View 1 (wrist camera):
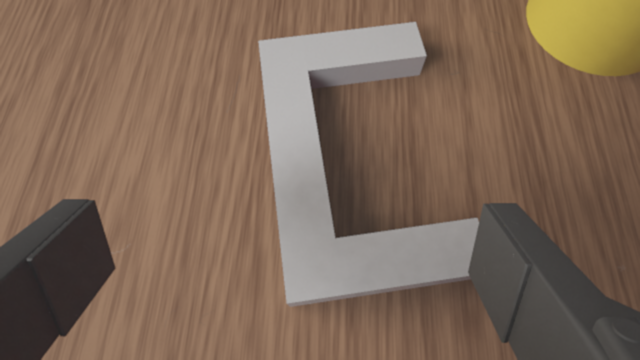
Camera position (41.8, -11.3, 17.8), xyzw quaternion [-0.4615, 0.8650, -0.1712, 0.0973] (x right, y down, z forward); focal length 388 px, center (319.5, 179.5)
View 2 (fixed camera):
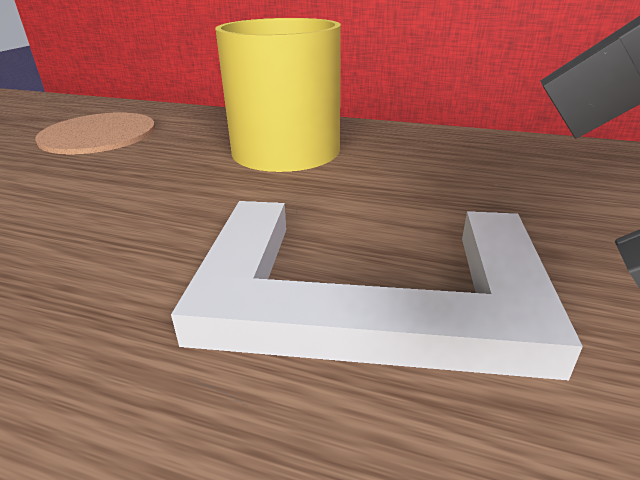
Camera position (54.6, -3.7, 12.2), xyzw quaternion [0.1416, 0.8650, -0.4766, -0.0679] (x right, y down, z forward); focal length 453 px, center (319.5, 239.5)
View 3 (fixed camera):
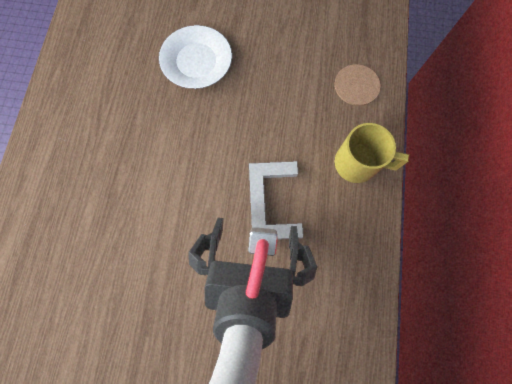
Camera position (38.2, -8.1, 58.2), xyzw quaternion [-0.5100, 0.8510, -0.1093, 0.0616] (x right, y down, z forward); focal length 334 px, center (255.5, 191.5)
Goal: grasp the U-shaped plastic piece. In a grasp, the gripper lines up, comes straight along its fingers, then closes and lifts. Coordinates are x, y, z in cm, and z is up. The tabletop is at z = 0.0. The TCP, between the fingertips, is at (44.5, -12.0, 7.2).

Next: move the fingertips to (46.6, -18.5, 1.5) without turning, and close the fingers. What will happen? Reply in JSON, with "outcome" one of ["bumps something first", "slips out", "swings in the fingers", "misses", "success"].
{"outcome": "bumps something first"}

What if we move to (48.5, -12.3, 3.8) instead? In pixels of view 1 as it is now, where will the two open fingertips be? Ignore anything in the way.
(119, 173) and (380, 175)

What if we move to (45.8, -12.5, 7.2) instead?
(106, 190) and (457, 193)

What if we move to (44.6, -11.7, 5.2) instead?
(127, 254) and (445, 258)

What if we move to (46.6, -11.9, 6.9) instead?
(81, 183) and (420, 186)

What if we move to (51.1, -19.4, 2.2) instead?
(249, 71) and (459, 72)
